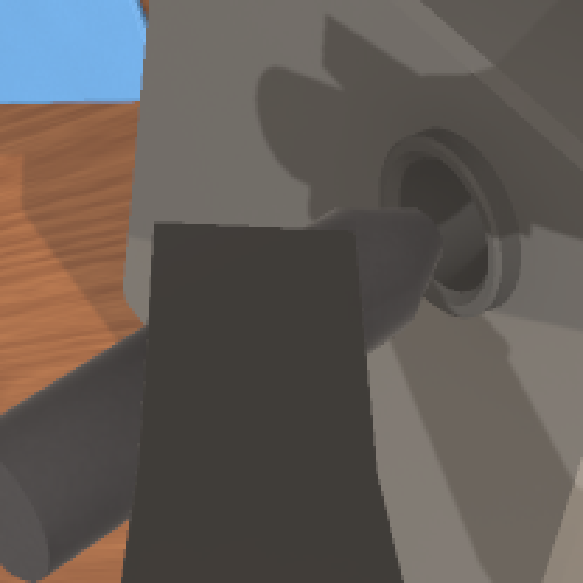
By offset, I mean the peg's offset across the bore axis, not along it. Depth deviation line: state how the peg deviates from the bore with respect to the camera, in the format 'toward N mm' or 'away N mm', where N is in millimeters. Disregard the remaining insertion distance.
toward 5 mm
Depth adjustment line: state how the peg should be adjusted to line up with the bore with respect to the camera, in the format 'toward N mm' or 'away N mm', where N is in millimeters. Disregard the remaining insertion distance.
away 5 mm
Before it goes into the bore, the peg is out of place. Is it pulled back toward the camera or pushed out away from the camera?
Pulled back
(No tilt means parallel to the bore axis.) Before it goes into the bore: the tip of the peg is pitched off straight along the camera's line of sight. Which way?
Away from the lens
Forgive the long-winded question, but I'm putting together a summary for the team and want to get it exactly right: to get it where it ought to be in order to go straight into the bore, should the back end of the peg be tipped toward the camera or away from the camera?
Away
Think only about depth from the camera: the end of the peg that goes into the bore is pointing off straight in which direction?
Away from the camera
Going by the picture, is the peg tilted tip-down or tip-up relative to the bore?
tip-up
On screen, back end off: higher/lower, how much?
Lower, 9°
